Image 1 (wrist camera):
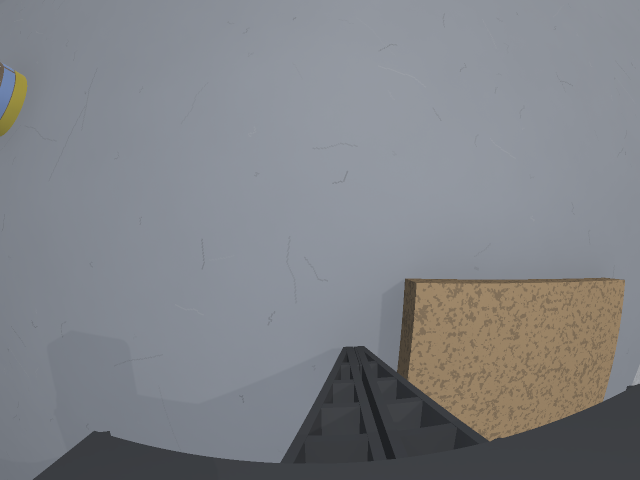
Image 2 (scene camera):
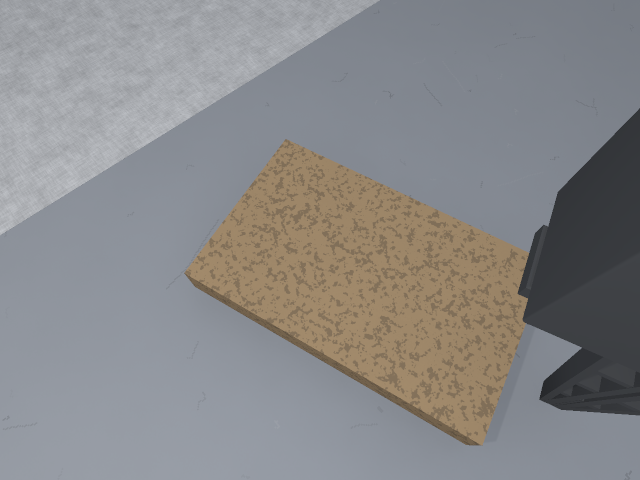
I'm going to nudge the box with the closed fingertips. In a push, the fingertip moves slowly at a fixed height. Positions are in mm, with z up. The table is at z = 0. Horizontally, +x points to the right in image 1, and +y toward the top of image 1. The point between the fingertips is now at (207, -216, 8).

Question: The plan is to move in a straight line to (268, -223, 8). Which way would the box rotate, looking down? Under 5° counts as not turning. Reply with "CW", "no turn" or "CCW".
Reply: no turn
